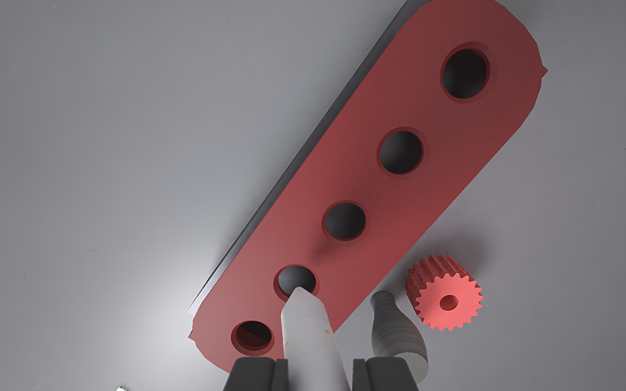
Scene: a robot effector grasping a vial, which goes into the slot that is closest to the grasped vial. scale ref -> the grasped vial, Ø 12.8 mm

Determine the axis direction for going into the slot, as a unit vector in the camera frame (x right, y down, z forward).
[0.00, -0.29, 0.96]
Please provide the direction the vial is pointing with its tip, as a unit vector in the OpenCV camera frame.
[-0.17, -0.29, 0.94]
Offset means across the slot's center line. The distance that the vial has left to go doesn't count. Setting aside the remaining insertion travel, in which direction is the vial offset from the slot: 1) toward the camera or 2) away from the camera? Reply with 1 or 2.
1
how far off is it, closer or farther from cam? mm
closer, 2.9 mm
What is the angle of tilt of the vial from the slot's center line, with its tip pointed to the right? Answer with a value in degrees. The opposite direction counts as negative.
-10
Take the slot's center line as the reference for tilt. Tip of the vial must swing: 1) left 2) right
2
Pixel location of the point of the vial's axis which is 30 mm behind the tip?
(314, 368)
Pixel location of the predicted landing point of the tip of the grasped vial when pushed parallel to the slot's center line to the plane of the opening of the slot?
(300, 277)
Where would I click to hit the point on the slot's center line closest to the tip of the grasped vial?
(295, 298)
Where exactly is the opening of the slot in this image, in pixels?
(296, 284)
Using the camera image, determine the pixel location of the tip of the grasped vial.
(298, 291)
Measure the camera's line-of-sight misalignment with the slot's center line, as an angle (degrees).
33 deg
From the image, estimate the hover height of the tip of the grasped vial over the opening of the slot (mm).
7.9 mm
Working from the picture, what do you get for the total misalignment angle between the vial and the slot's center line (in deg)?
10 deg
